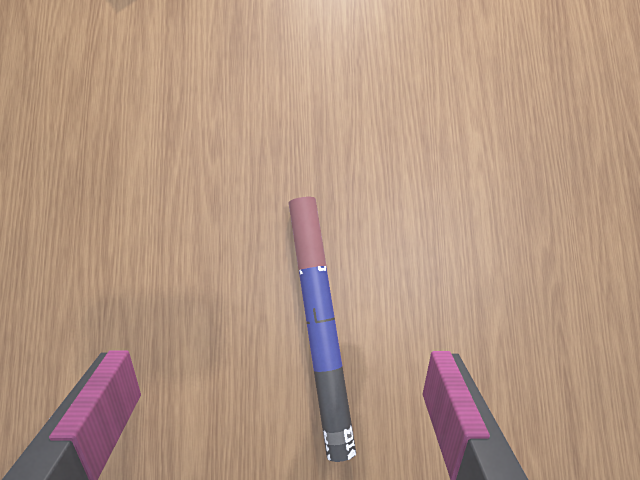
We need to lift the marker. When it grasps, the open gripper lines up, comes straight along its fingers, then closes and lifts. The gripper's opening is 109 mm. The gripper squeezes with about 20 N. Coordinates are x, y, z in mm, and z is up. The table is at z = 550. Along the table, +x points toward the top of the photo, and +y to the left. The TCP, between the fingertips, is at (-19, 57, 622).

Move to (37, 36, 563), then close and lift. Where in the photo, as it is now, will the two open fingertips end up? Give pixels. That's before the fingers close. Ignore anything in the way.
(231, 245) and (424, 247)

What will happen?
It's held firmly, and lifts cleanly.

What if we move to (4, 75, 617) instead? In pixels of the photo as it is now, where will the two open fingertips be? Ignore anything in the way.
(101, 309) and (376, 310)

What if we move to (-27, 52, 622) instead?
(146, 394) and (438, 394)

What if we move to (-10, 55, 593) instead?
(172, 338) and (409, 338)

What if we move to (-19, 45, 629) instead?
(159, 377) and (462, 377)
